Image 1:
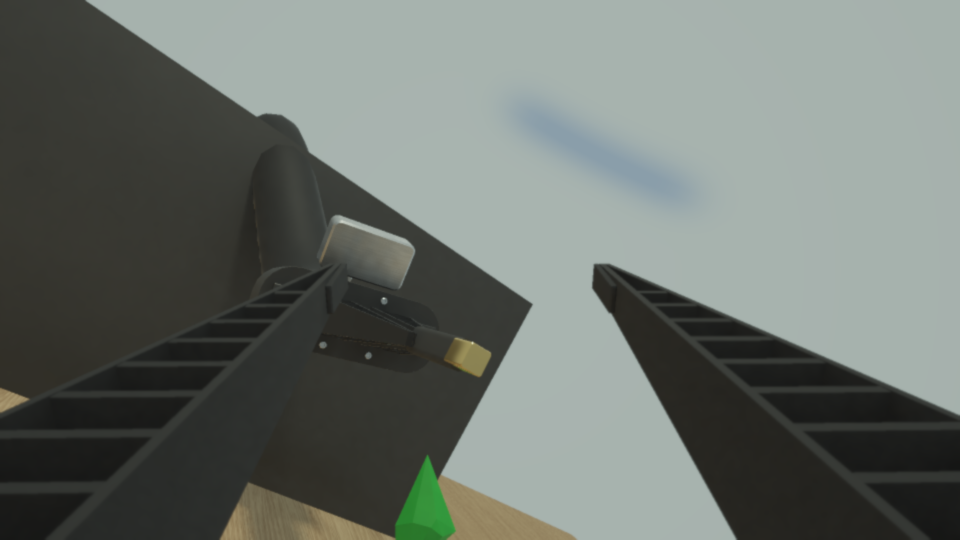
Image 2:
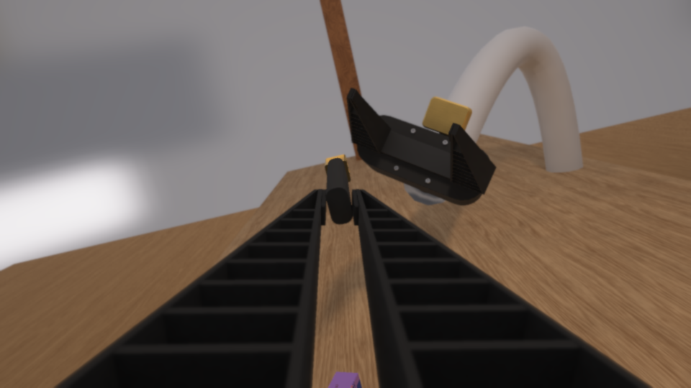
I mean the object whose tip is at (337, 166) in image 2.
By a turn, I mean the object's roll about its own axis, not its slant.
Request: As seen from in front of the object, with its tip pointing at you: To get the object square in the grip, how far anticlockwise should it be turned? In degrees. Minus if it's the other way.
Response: 14

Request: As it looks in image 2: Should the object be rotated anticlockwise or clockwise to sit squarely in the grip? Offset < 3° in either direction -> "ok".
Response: Clockwise

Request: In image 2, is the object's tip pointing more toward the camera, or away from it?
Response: Away
